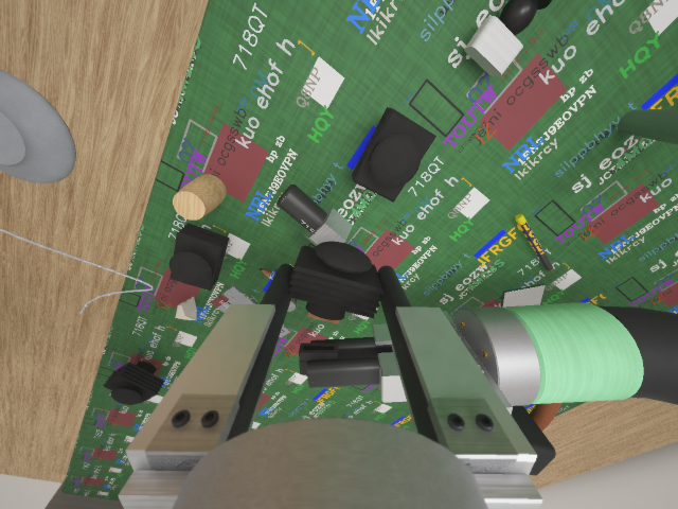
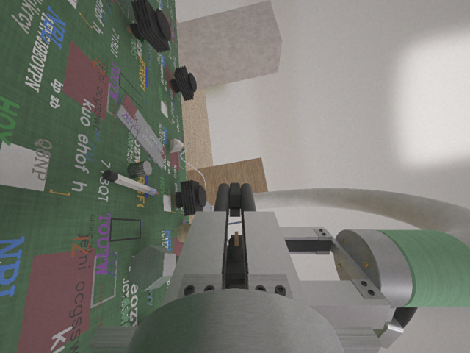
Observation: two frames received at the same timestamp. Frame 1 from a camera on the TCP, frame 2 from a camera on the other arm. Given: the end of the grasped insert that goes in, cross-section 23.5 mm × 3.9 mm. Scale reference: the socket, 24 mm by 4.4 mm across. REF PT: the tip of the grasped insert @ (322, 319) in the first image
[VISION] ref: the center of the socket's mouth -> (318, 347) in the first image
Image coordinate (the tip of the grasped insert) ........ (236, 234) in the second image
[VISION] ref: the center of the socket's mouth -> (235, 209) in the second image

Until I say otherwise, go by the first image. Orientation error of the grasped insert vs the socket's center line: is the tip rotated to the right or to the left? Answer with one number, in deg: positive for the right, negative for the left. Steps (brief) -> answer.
Tip at (322, 319)
50 mm back along its center line: (342, 258)
If it were straight, that would be at (322, 255)
The difference has a component of 20.4 px to the right
At about 1.51 px/mm, that's 20.4 / 1.51 = 13.5 mm
Its rear end leans asin(13.5 / 50) = 16° that way, so its tip points to the left
Answer: -16
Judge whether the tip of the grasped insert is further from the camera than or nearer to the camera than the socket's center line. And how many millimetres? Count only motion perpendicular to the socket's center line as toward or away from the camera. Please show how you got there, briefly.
The first image: tip at (322, 319), socket at (318, 347)
The second image: tip at (236, 234), socket at (235, 209)
Let g be the gap along the axis, d the offset away from the first image's camera, and s the offset to the right in the first image
s ≈ 2.9 mm
In the first image it looks 19.6 mm out along the axis: 0.75 g + 0.67 d - 0.01 s = 19.6
In the second image it looks 1.6 mm across the axis (right is positive): -1.0 d - 0.07 s = 1.6
Solving: g = 27.8 mm, d = -1.8 mm
Answer: nearer, 1.8 mm
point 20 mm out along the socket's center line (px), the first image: (318, 326)
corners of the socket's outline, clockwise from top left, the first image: (303, 345), (334, 346), (334, 350), (303, 349)
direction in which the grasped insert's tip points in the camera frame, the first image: [-0.29, 0.89, 0.35]
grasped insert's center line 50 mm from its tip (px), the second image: (236, 282)
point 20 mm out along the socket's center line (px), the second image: (235, 226)
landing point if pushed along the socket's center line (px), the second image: (236, 210)
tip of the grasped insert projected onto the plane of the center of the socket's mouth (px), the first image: (322, 349)
